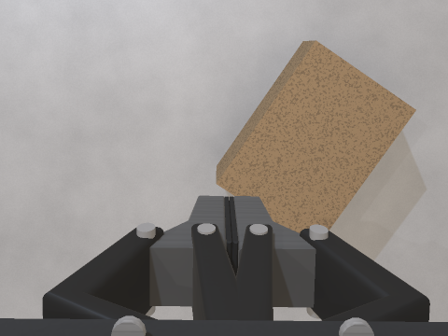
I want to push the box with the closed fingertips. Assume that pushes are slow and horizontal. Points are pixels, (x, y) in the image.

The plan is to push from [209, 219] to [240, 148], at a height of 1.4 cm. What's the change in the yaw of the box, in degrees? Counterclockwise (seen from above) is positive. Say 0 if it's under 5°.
-20
